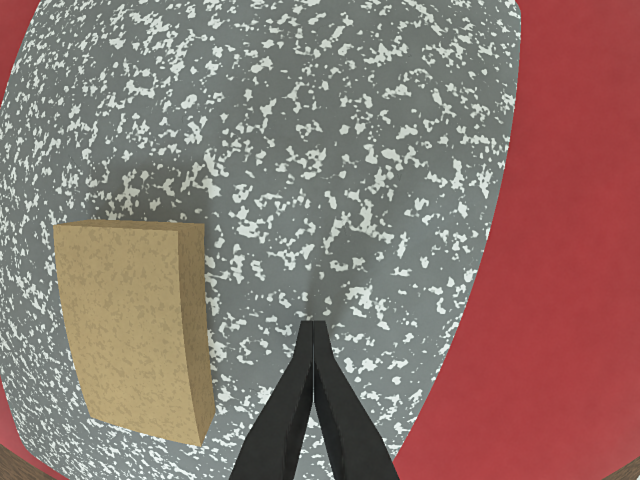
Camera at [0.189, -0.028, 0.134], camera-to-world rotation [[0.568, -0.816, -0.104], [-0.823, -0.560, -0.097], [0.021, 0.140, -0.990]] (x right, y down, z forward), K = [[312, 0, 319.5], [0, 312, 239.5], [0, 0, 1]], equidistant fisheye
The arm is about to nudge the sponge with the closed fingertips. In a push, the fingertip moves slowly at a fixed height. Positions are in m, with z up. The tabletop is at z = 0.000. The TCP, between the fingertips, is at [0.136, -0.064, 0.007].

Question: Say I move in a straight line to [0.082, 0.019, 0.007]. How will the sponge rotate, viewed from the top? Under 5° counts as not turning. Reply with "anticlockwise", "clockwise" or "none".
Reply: none
